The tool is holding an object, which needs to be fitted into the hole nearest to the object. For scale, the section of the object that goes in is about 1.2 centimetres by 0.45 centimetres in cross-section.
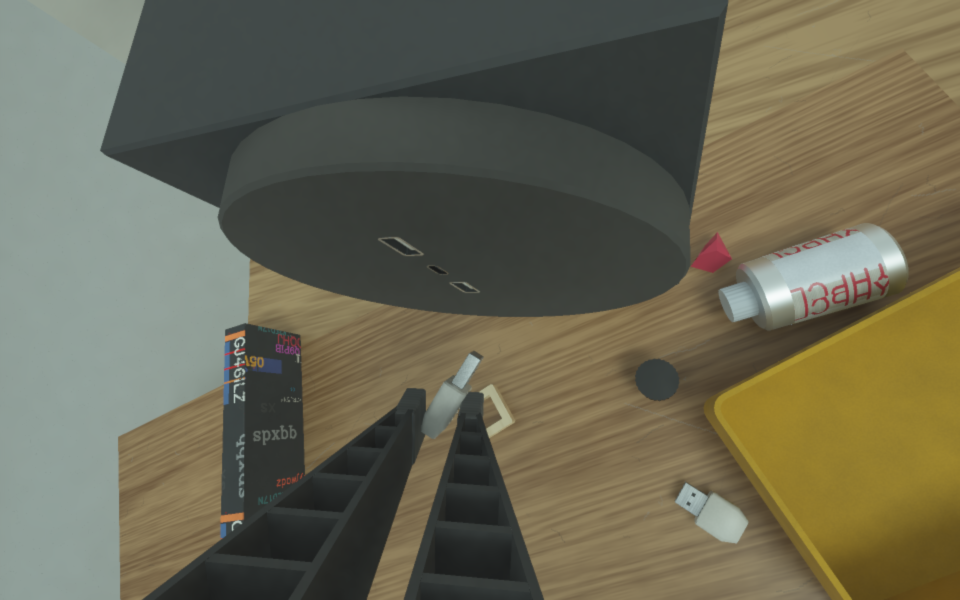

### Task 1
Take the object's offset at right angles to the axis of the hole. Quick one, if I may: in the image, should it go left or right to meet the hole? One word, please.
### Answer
left
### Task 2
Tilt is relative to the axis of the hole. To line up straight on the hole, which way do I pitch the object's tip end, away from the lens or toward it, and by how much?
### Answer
Away from the lens, 14.4°
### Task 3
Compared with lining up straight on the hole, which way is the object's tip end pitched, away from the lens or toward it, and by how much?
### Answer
Toward the lens, 14.4°
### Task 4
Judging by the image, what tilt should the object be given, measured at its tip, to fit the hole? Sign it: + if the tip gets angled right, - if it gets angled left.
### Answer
-26.5°
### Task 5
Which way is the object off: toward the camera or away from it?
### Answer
Away from the camera, 2.5 mm.
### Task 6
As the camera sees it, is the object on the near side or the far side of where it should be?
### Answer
the far side
